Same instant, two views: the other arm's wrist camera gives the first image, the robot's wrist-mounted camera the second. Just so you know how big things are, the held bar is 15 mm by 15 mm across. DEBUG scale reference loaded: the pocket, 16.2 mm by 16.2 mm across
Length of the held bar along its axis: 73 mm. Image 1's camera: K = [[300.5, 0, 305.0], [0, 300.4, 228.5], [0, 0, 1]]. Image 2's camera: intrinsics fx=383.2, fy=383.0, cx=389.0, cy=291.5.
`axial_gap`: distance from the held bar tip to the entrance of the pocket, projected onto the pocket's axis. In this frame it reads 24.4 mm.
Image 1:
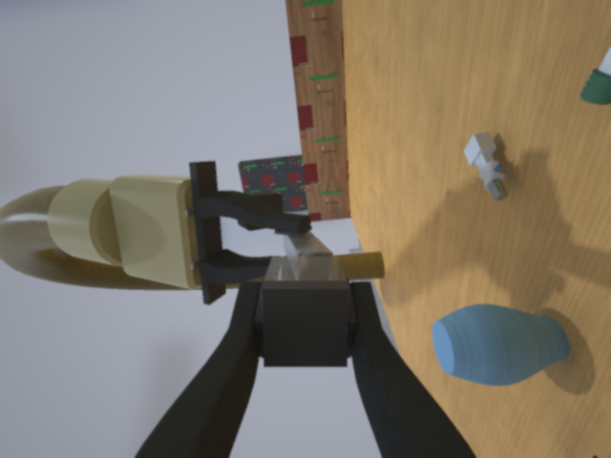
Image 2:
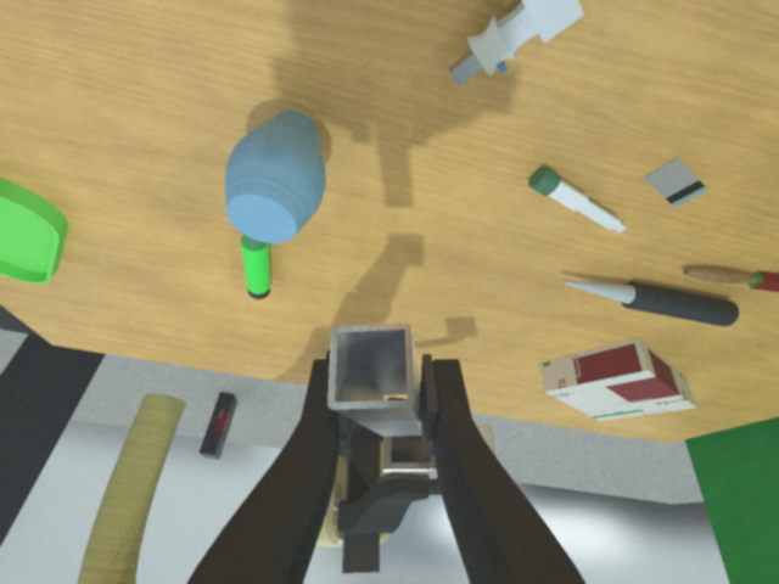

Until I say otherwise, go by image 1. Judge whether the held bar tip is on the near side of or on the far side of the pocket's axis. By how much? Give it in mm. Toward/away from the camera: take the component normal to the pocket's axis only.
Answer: 3.2 mm to the far side

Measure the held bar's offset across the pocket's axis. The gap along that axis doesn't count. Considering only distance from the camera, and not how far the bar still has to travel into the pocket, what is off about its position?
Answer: It is too far from the camera

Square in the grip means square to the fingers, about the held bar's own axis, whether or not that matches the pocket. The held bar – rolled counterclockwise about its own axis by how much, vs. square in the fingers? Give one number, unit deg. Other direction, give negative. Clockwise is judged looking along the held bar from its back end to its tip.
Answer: +1

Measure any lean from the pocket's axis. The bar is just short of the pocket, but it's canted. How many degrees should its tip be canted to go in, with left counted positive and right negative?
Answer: +9°

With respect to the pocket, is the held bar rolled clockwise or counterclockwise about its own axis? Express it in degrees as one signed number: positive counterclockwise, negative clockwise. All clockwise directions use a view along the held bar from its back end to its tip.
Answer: 0

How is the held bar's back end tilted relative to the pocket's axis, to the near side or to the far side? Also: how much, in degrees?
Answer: 3° to the far side

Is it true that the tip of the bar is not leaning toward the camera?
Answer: No
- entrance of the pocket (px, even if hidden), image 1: (305, 286)
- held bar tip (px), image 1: (315, 269)
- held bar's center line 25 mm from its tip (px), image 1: (306, 255)
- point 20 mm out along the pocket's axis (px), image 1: (305, 266)
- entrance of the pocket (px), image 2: (410, 440)
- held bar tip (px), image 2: (402, 413)
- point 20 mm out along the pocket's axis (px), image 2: (411, 428)
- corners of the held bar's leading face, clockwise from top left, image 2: (380, 392), (422, 390), (424, 435), (381, 436)
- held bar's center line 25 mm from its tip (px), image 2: (395, 403)
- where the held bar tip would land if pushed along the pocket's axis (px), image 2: (402, 429)
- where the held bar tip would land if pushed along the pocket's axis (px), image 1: (318, 294)
